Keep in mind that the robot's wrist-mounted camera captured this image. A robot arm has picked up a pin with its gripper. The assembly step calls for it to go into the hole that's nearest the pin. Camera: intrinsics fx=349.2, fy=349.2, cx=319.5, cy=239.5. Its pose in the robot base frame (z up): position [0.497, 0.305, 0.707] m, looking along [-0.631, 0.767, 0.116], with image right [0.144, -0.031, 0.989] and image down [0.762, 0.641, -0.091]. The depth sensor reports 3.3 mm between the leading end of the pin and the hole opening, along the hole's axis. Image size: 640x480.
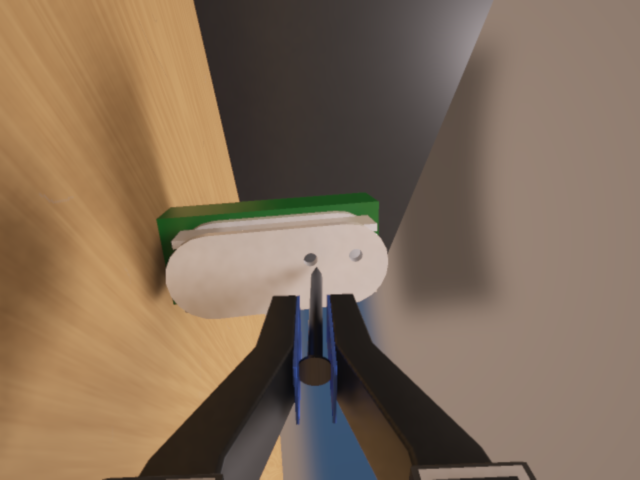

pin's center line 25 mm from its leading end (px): (315, 306)
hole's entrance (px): (310, 259)
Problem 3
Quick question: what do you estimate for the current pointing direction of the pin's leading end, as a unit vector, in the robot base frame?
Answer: [-0.89, 0.43, 0.14]
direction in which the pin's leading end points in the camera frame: [0.00, -0.41, 0.91]
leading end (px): (316, 267)
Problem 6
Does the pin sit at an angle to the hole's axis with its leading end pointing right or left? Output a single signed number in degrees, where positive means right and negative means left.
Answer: 9
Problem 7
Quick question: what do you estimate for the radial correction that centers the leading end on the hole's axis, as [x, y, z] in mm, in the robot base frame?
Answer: [-1.1, -1.7, -1.8]
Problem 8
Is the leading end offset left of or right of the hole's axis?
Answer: right
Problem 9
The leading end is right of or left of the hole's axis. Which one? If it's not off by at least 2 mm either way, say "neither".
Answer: neither
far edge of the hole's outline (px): (312, 265)
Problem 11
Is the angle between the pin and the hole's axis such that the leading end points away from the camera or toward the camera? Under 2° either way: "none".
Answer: toward
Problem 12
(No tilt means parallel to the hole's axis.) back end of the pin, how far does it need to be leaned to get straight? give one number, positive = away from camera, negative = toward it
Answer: -4°
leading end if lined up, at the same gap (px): (311, 262)
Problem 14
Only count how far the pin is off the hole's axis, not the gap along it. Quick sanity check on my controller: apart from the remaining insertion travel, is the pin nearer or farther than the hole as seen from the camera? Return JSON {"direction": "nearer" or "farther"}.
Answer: {"direction": "farther"}
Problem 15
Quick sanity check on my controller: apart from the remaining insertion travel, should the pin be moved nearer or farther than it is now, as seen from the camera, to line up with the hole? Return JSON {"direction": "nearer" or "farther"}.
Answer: {"direction": "nearer"}
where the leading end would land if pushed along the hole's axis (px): (315, 264)
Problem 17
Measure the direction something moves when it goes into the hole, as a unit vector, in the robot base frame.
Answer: [-0.85, 0.53, 0.00]
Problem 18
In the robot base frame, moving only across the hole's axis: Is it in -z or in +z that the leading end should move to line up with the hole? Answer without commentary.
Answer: -z
